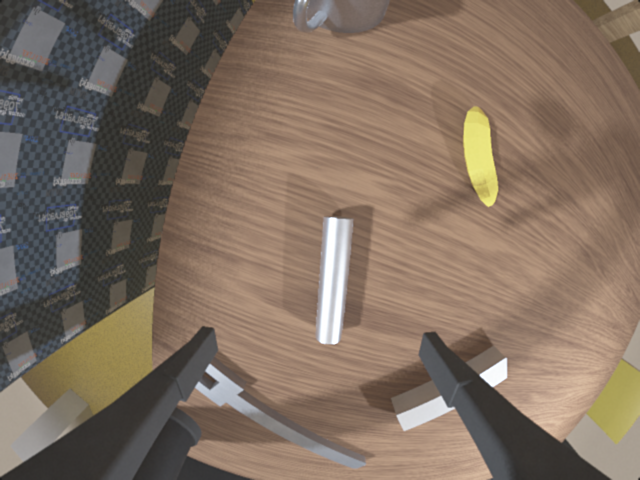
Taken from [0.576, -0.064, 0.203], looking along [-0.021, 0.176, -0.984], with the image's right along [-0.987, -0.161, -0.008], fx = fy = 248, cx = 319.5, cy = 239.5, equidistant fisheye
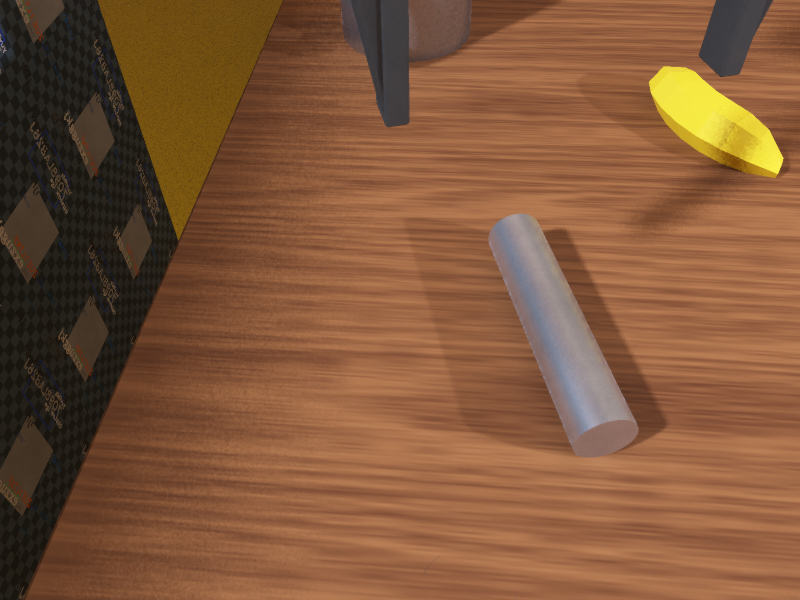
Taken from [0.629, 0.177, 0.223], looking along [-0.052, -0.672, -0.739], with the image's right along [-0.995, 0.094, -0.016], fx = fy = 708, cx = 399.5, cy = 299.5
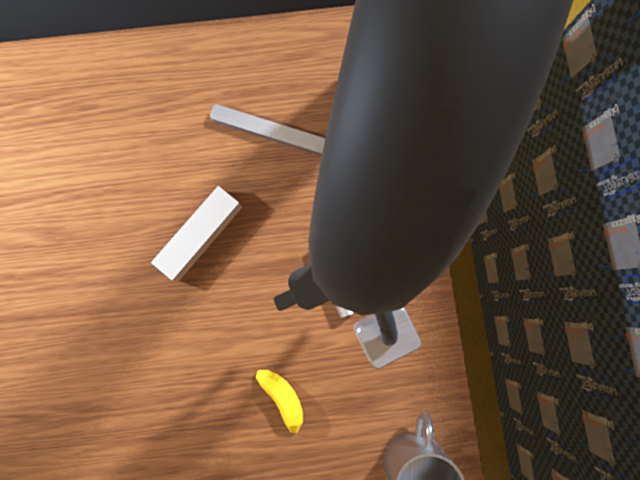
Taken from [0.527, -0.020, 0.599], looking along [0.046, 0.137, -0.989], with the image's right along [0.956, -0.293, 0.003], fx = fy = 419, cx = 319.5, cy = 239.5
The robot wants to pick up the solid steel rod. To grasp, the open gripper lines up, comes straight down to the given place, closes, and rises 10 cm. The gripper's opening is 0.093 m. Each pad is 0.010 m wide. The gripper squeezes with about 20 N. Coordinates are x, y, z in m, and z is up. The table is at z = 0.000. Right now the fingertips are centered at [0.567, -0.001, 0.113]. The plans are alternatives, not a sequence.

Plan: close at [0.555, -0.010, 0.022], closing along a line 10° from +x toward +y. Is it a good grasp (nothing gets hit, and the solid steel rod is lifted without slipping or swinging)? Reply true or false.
false

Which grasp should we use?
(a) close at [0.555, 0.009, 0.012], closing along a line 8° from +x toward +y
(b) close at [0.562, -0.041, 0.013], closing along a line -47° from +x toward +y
(a)
